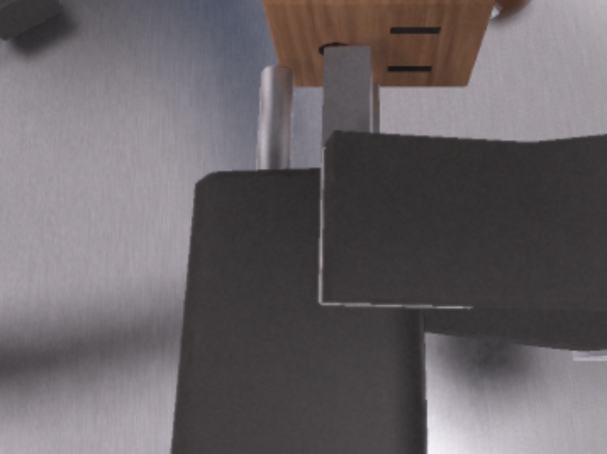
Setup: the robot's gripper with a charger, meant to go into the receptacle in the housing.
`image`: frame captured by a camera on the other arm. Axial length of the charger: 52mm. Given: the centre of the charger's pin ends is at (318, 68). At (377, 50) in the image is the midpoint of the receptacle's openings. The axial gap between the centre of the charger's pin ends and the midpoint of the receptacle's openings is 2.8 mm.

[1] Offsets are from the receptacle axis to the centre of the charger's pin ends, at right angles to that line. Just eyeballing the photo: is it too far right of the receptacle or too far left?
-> It's too far left.
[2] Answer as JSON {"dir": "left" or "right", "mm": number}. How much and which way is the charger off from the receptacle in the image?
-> {"dir": "left", "mm": 8.5}
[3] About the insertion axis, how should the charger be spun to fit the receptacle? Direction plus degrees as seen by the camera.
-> CW 6.3°
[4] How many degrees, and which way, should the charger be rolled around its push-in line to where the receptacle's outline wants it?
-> 6.3° clockwise.
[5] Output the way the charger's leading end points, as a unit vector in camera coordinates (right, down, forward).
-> [0.00, -0.93, 0.37]
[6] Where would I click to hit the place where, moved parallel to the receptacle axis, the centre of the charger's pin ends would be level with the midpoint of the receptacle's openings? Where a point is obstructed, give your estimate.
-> (318, 50)
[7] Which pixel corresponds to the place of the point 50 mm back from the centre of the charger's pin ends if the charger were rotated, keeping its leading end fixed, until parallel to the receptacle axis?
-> (308, 452)
